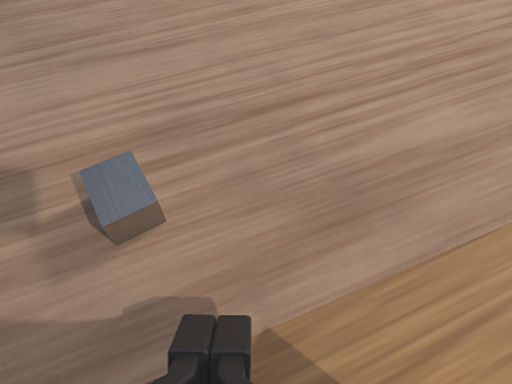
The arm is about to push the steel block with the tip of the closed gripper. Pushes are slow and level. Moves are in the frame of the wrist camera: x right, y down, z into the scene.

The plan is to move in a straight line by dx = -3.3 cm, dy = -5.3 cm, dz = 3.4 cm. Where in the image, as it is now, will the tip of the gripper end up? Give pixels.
(147, 183)

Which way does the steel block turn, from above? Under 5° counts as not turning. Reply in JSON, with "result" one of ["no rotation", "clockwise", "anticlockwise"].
{"result": "anticlockwise"}

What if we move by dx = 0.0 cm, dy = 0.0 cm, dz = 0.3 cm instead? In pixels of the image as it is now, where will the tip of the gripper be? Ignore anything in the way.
(217, 342)

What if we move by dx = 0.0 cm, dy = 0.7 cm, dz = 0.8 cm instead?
(219, 356)
